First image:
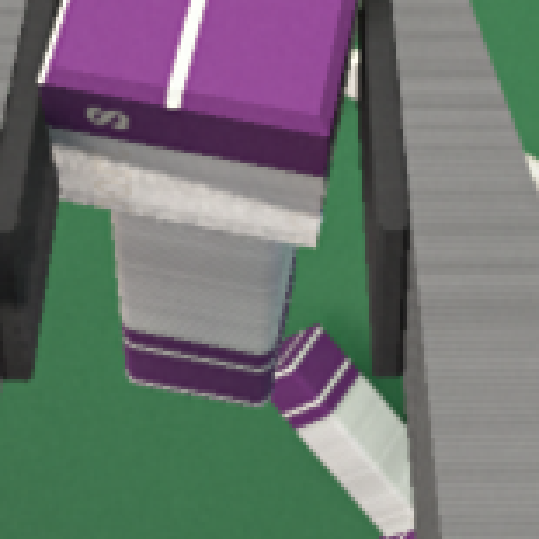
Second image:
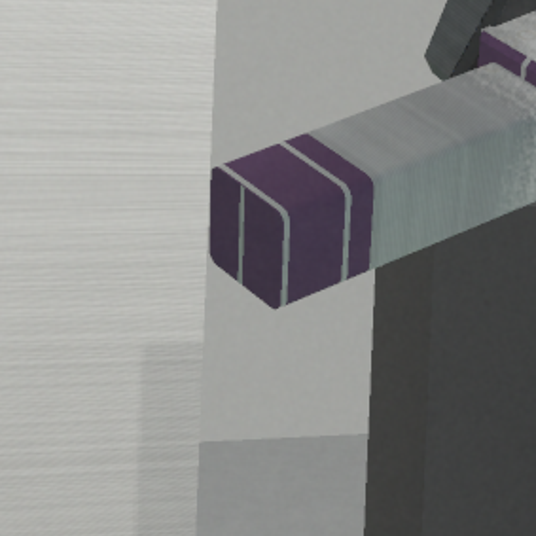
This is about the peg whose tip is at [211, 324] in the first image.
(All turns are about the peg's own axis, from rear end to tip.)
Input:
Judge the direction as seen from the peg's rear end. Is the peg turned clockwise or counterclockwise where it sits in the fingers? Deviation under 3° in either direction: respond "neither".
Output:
Clockwise
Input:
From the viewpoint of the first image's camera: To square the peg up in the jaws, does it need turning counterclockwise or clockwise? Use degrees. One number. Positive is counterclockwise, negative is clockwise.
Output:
11.0
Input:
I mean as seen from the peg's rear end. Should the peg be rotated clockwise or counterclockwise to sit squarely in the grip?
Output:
Counterclockwise
